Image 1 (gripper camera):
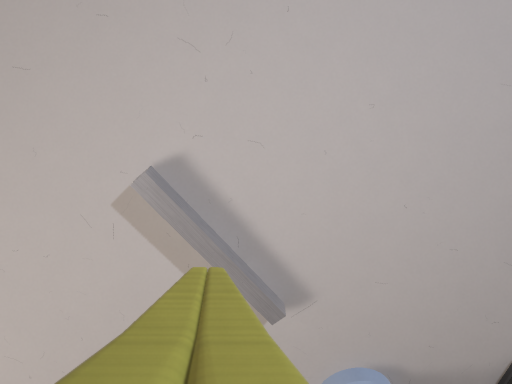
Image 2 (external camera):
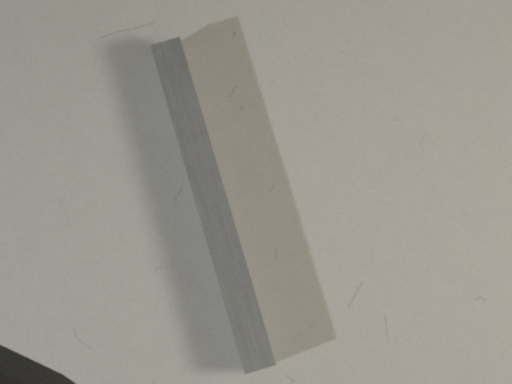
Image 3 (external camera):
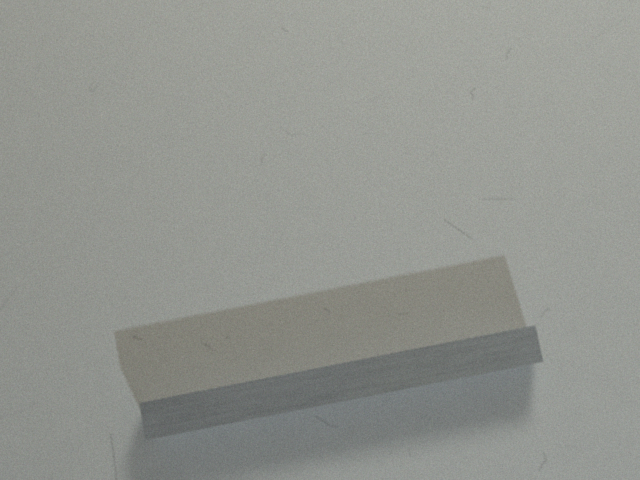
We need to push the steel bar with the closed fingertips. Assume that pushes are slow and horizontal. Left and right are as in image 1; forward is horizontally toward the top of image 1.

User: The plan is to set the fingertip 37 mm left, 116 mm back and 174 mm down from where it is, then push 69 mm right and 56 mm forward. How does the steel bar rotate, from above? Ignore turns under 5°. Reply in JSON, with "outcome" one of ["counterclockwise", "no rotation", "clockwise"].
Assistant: {"outcome": "counterclockwise"}
